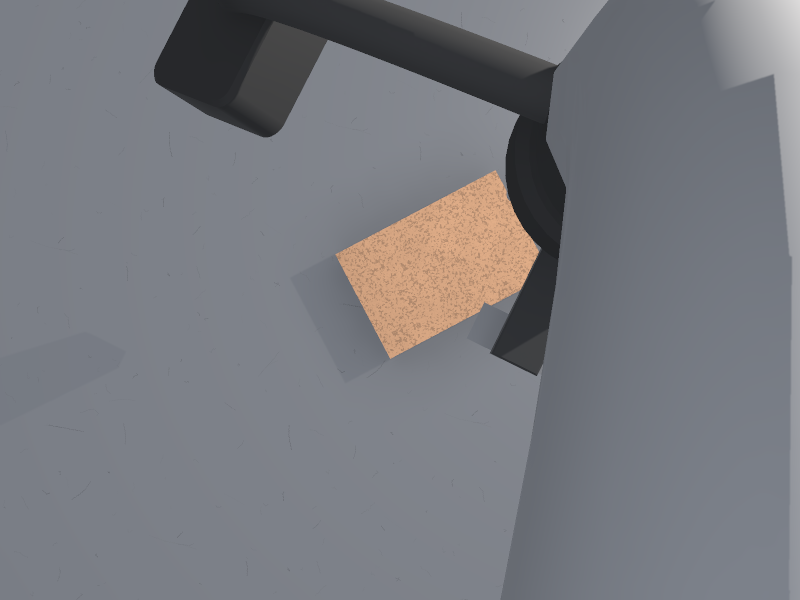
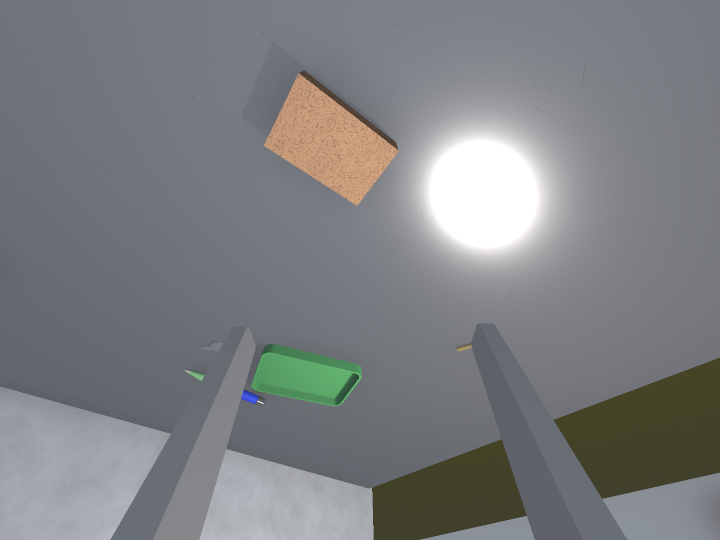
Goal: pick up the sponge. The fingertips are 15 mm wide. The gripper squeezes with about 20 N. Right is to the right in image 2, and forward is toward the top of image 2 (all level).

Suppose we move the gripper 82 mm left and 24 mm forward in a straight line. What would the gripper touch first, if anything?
Nothing
